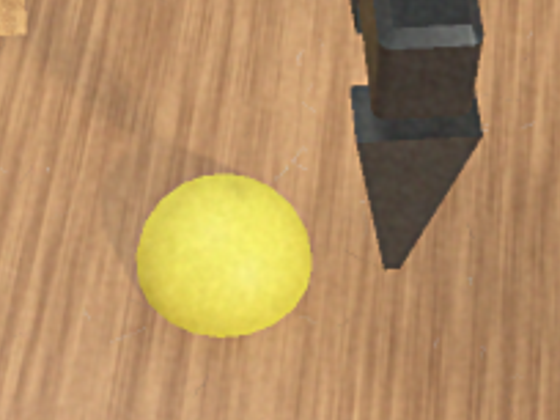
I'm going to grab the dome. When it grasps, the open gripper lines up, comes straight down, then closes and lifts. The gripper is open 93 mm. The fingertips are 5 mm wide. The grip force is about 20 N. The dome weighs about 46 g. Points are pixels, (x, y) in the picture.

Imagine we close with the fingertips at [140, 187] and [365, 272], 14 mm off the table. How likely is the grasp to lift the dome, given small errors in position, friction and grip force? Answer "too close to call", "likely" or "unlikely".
too close to call
